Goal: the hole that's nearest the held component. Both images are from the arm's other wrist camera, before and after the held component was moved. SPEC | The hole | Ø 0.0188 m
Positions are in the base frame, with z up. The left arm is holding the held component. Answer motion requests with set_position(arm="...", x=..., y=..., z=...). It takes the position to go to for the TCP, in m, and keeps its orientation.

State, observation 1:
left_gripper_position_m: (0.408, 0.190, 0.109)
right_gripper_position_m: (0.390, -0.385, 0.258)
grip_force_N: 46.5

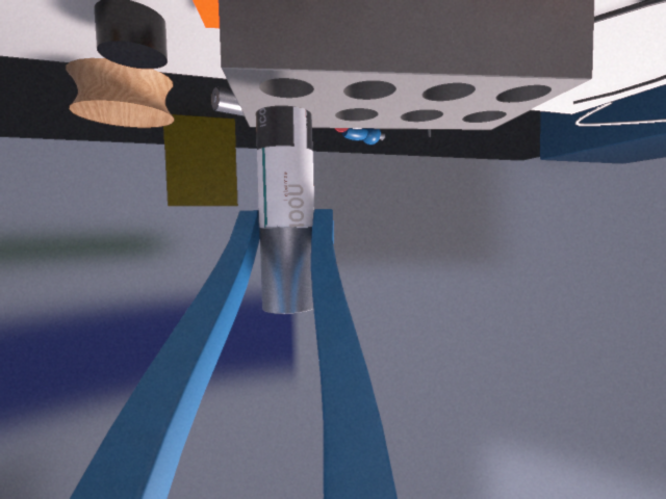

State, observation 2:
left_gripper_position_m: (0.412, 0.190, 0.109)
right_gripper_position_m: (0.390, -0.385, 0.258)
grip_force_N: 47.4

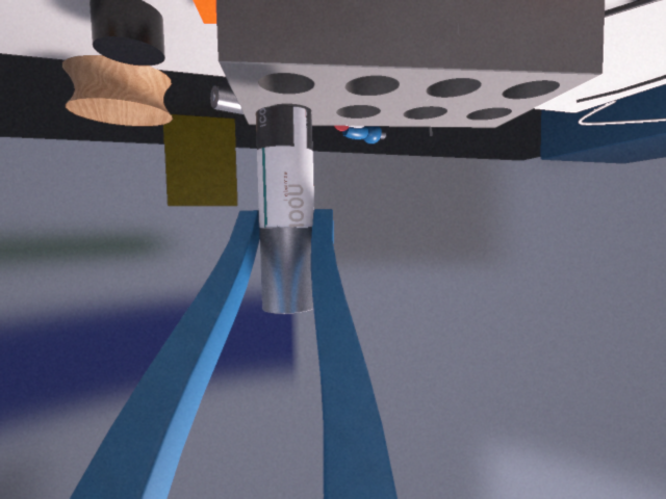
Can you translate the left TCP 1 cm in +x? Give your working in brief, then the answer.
Now at (0.412, 0.190, 0.109)
Move by (0.010, 0.000, 0.000)
x: 0.412 + 0.010 = 0.422
y: 0.190 + 0.000 = 0.190
z: 0.109 + 0.000 = 0.109
Answer: set_position(arm="left", x=0.422, y=0.190, z=0.109)
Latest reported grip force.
47.4 N
